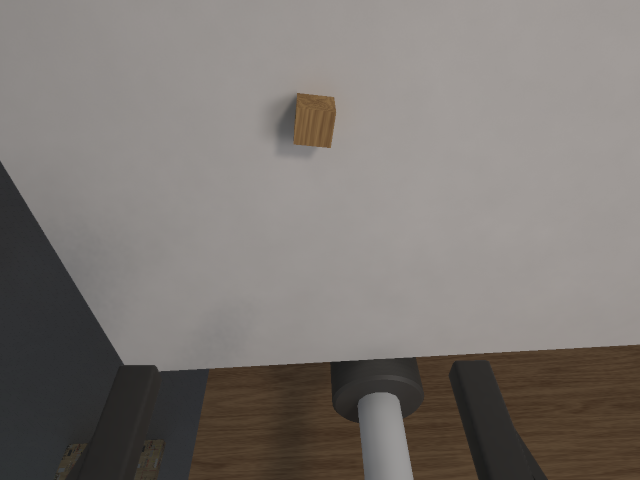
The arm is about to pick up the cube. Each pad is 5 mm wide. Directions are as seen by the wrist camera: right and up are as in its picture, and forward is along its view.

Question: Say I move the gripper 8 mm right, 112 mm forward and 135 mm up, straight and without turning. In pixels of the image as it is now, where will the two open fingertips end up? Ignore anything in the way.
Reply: (253, 53) and (402, 55)

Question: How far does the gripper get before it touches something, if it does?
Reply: About 171 mm

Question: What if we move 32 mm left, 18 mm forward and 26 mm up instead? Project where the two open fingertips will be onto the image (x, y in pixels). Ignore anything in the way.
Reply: (78, 272) and (332, 270)

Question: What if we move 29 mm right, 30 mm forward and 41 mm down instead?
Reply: (277, 463) and (507, 458)

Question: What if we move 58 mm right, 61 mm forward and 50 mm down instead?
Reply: (354, 448) and (544, 444)

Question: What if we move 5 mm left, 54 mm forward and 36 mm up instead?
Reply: (198, 238) and (398, 238)

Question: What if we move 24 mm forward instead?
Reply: (187, 349) and (428, 346)

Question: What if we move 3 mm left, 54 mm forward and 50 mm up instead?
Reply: (201, 206) and (401, 205)
